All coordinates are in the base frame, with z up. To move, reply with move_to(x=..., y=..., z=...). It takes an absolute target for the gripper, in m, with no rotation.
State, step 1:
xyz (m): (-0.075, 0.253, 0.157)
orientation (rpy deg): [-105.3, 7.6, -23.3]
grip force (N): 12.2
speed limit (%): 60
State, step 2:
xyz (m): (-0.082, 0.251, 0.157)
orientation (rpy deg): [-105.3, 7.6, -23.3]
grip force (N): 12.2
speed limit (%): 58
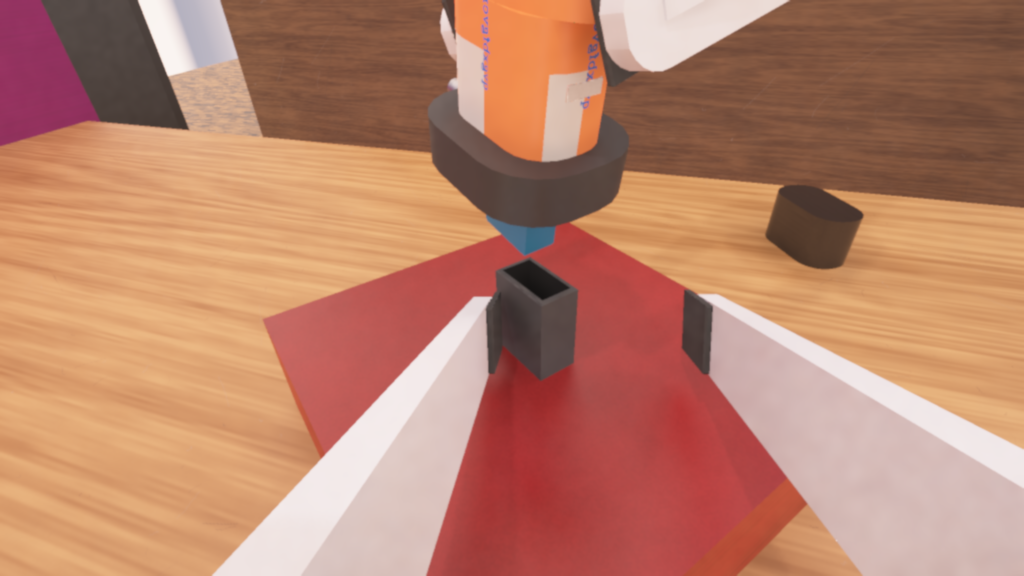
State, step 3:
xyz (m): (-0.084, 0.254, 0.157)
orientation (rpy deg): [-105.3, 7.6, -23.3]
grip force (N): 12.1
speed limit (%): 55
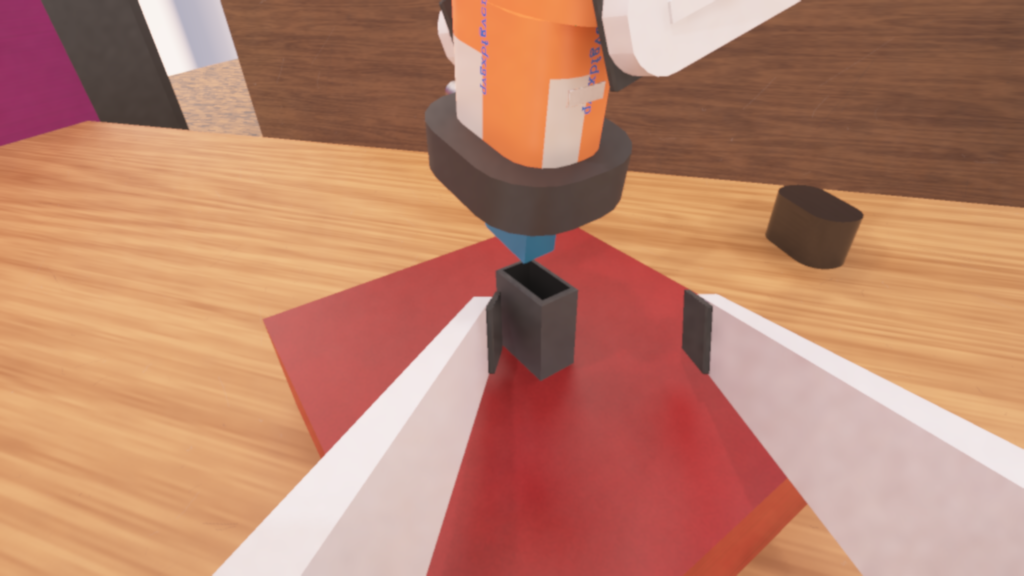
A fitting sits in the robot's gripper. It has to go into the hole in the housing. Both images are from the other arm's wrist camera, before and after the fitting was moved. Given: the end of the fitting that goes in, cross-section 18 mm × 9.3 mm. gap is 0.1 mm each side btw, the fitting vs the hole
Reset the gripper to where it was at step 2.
move_to(x=-0.082, y=0.251, z=0.157)
